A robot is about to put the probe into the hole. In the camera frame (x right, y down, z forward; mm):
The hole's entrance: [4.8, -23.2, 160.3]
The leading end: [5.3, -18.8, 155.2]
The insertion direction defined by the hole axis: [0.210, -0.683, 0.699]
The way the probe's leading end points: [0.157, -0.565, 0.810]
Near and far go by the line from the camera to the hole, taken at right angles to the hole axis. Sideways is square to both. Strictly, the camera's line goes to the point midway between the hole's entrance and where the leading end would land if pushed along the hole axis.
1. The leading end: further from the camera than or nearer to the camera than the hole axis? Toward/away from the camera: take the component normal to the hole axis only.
Nearer
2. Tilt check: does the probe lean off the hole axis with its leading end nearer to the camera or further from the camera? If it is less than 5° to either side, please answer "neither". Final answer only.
Further
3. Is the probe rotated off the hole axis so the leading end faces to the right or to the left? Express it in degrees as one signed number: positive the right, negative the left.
-1
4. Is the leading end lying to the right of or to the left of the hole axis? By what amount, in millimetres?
1.7 mm right
